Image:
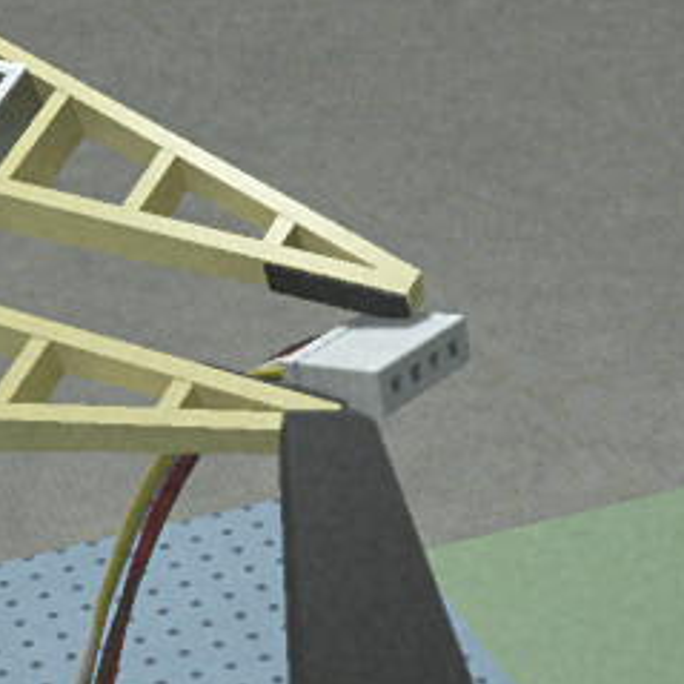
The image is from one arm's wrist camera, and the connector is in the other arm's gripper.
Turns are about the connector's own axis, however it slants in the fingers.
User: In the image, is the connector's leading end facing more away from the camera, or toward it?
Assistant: Toward

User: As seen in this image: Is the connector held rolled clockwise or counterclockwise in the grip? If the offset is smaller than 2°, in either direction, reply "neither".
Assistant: Clockwise

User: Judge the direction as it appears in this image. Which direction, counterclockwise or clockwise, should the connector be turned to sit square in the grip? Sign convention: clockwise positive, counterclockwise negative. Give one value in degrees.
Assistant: -26.0

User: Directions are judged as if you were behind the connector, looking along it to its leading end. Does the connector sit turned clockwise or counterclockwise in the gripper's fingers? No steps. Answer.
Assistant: Counterclockwise

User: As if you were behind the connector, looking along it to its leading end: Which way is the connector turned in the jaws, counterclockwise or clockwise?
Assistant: Counterclockwise
